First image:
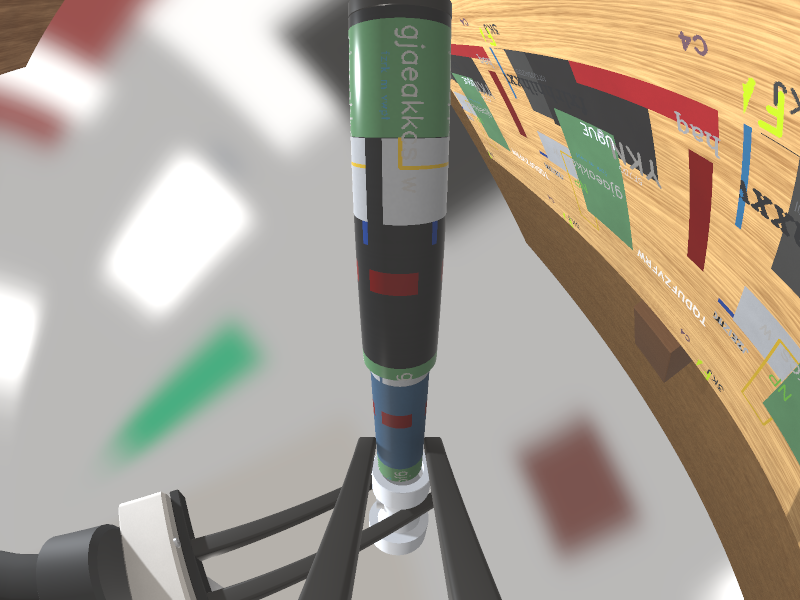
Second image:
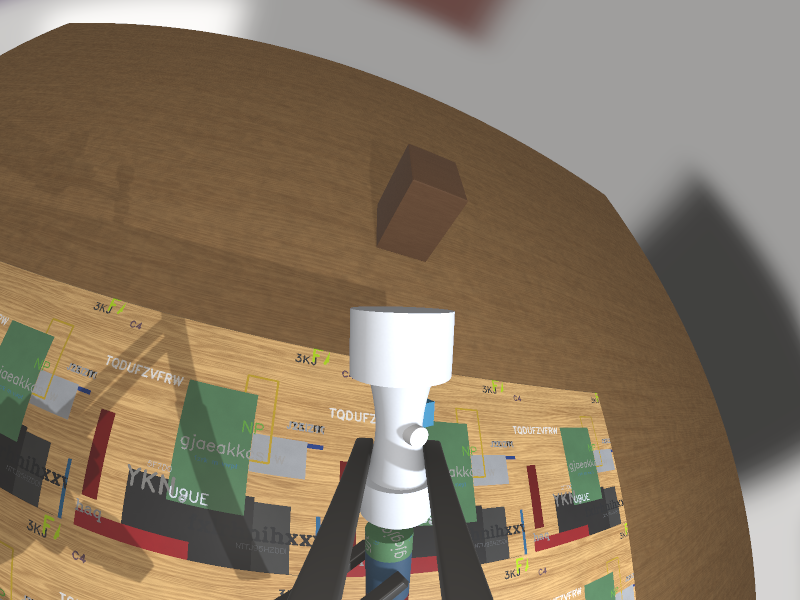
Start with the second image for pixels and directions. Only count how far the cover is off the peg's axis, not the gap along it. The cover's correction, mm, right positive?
-2.2 mm
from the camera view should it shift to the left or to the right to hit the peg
to the left
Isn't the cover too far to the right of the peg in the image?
Yes
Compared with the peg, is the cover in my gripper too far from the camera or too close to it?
It's too far from the camera.
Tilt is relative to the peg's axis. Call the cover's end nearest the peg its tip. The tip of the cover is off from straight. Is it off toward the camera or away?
away
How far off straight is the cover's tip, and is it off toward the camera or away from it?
2°, away from the camera
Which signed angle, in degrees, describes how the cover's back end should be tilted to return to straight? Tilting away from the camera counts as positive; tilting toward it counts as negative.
+2°
